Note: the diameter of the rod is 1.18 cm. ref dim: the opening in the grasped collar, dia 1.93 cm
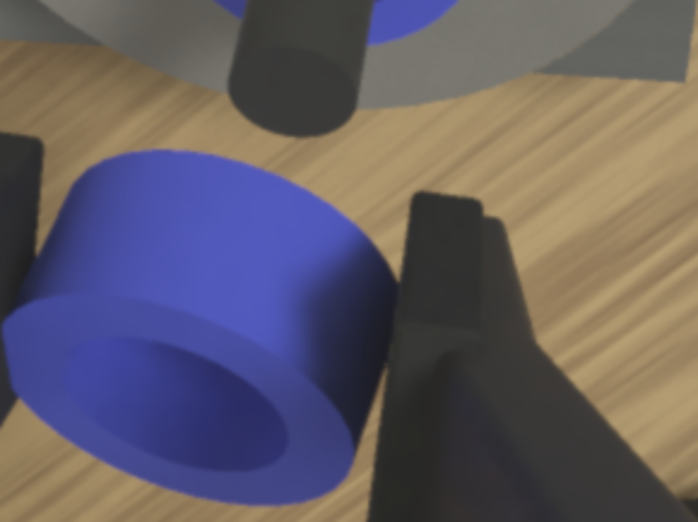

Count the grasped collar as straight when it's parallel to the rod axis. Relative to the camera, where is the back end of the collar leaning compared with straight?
Away from the camera

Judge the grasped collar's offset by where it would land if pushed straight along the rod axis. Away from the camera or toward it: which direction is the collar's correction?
Toward the camera.

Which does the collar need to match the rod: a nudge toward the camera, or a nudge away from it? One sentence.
It needs a nudge toward the camera.

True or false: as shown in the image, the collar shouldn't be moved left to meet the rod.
True
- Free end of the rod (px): (292, 93)
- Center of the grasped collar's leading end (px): (233, 263)
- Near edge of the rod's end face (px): (302, 48)
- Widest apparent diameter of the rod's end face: 132 px
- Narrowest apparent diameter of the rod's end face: 89 px
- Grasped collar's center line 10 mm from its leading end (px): (193, 360)
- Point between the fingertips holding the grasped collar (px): (214, 293)
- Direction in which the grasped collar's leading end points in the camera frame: [0.27, -0.76, 0.59]
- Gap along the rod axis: 17.8 mm
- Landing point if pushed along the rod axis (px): (265, 111)
